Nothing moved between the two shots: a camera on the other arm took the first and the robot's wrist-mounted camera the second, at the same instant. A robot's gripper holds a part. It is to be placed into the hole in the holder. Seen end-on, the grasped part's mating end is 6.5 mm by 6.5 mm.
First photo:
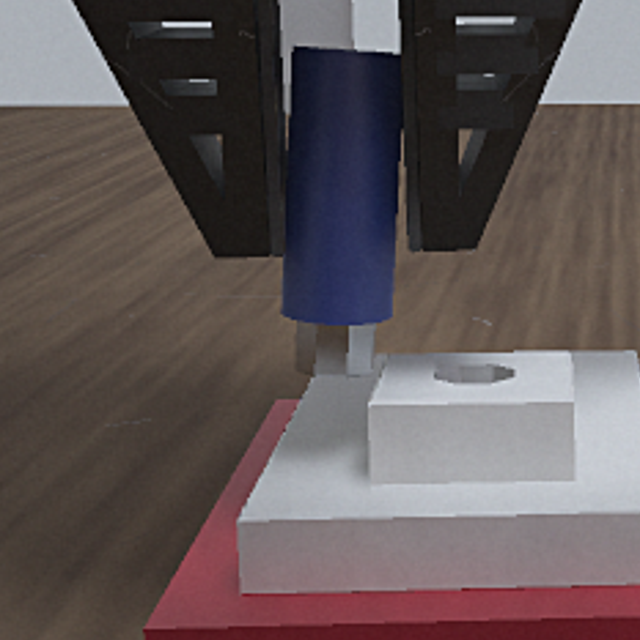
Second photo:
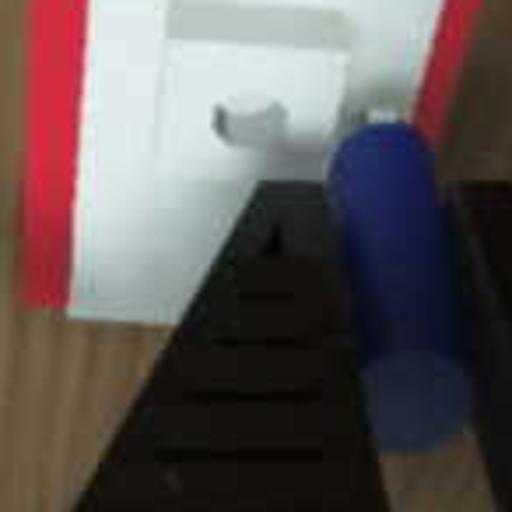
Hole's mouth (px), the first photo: (475, 374)
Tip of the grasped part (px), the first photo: (334, 370)
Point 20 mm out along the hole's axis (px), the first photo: (469, 145)
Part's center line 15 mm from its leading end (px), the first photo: (342, 198)
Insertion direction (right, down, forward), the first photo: [0.00, 0.98, 0.21]
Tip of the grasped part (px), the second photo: (376, 133)
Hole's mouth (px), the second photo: (249, 120)
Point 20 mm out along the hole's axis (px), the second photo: (267, 291)
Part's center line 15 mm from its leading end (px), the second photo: (390, 263)
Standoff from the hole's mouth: 0.5 mm
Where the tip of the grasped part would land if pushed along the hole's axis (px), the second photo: (375, 129)
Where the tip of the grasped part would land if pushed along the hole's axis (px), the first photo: (334, 376)
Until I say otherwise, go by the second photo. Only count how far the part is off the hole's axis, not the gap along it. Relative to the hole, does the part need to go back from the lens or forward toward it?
Forward toward the lens, 3.6 mm.
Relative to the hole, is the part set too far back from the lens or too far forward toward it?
Too far back from the lens, 3.6 mm.
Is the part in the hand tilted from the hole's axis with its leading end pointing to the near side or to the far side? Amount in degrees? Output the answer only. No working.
Near side, 2 degrees
